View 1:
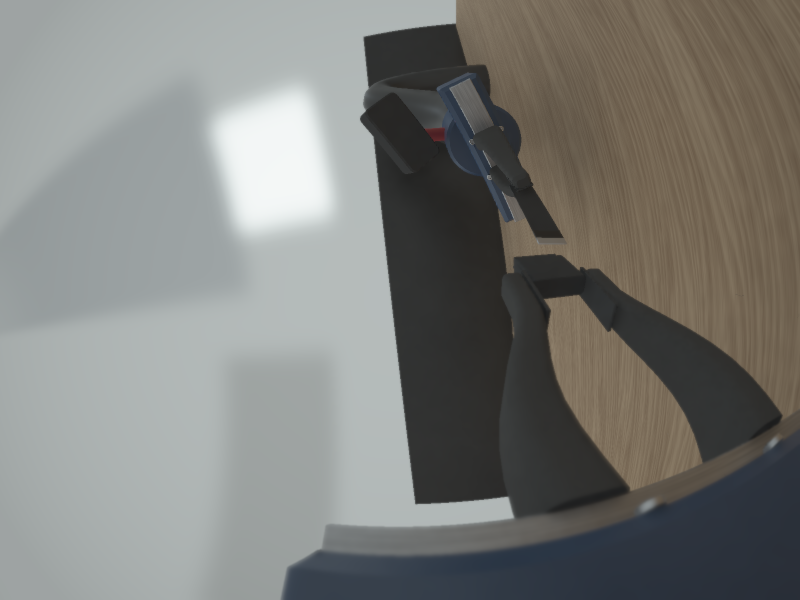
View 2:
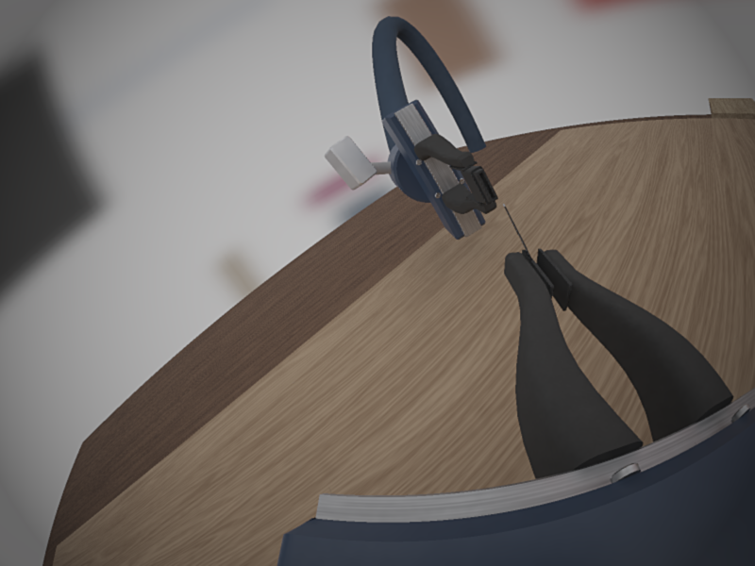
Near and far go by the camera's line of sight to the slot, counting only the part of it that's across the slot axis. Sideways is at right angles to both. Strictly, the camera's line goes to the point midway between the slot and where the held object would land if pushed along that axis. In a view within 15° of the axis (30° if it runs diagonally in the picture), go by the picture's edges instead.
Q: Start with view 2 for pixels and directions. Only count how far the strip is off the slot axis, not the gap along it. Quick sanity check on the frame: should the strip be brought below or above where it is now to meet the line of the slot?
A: Above

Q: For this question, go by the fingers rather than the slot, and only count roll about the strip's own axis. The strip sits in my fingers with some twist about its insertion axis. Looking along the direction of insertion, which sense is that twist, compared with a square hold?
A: Counterclockwise

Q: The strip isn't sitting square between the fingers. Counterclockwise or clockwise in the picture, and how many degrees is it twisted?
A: Counterclockwise, 28°

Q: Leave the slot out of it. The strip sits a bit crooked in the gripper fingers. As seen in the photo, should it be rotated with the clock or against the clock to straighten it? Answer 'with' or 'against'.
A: with

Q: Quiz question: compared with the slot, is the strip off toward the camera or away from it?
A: Away from it

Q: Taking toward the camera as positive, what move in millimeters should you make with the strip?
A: 10.3 mm

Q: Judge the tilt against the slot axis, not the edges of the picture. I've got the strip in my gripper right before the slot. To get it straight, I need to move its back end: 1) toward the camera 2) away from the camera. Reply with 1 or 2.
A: 2

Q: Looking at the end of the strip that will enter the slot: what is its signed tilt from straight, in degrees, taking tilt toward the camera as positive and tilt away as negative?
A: -10°

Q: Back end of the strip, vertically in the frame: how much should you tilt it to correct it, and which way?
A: 15°, up

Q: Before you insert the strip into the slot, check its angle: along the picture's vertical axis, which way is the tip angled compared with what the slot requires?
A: Up

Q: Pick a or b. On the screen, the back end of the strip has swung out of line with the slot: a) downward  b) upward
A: a
